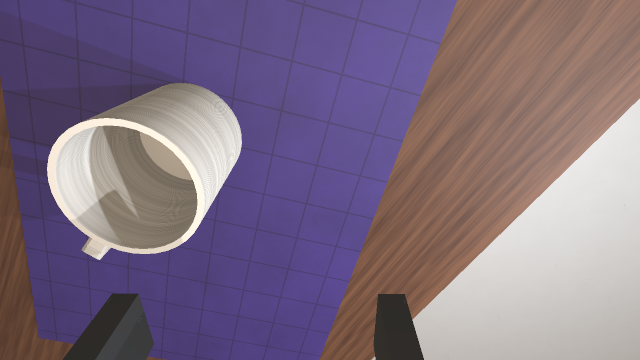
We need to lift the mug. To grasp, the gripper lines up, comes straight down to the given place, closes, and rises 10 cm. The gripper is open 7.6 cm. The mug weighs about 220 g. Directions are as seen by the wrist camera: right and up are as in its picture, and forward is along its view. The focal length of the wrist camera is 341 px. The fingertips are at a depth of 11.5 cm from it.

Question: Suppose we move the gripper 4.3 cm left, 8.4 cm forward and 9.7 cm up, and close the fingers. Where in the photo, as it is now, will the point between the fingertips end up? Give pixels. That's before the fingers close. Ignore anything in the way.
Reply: (212, 92)

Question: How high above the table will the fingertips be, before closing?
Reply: 4.6 cm

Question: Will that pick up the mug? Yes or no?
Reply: No
